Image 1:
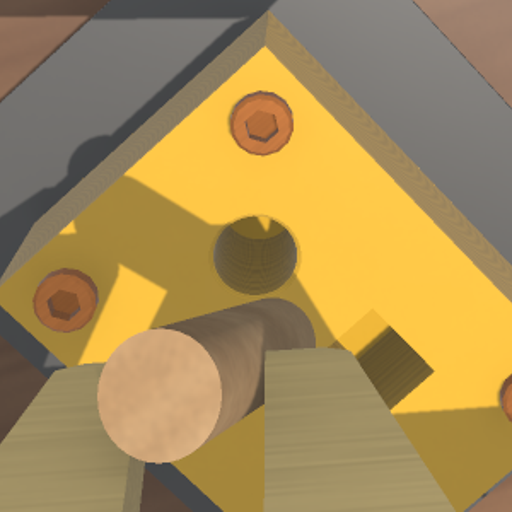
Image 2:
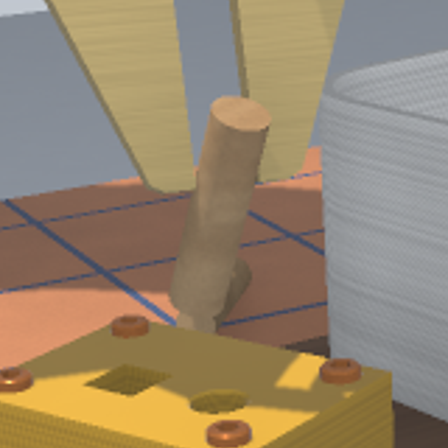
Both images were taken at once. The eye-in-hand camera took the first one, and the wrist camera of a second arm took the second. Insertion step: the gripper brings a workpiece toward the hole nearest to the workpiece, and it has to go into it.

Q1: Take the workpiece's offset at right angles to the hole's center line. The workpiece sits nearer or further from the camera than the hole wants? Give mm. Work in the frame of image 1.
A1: Further, 1.8 mm.

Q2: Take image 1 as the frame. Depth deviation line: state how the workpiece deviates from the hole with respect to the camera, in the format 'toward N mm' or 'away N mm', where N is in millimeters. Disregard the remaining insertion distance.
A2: away 1.8 mm

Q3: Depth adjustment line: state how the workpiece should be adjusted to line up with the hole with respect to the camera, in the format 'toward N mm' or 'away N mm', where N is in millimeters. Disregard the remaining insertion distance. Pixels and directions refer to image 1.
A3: toward 1.8 mm

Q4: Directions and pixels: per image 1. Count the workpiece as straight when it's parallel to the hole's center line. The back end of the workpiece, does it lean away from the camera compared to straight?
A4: No

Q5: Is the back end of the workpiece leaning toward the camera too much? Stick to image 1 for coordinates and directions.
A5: Yes

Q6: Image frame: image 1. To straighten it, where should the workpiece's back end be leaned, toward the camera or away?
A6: It should be leaned away from the camera.

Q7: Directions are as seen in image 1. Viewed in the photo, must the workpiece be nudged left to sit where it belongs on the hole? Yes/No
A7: Yes

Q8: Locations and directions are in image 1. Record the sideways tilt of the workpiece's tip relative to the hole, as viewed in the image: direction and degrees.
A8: Right, 13°
